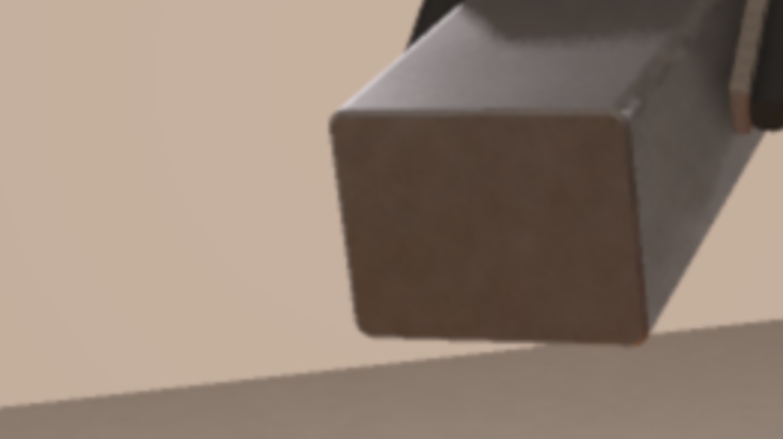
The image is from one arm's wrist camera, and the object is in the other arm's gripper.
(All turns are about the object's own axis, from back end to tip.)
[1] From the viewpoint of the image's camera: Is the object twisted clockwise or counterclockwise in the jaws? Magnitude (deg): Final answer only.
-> Counterclockwise, 5°
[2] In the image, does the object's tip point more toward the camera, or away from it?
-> Toward
